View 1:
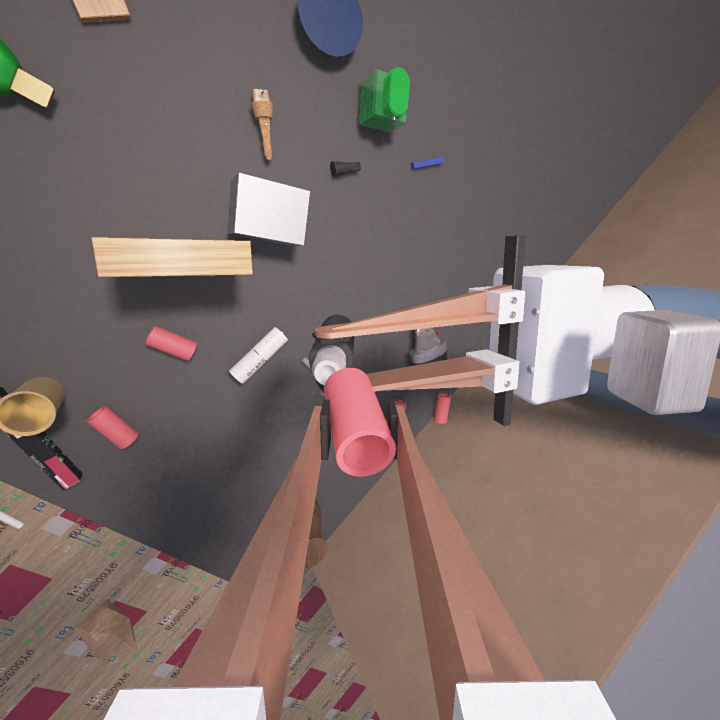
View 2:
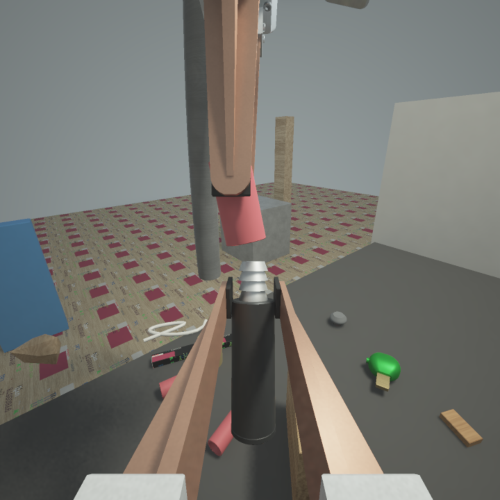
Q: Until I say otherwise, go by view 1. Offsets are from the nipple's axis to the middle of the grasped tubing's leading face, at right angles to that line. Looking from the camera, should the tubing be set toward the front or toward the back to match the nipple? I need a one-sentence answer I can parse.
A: It should be set toward the front.
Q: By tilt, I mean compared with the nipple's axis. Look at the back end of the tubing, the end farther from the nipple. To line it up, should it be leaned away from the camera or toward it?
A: Toward it
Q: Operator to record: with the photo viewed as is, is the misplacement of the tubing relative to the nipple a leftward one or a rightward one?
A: Rightward
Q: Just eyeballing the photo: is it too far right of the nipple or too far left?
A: It's too far right.
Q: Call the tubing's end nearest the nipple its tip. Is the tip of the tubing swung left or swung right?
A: It's swung left.
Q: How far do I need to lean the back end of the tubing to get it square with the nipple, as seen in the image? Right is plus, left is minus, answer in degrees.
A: -12°
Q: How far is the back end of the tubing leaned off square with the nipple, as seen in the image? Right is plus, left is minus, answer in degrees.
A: 12°
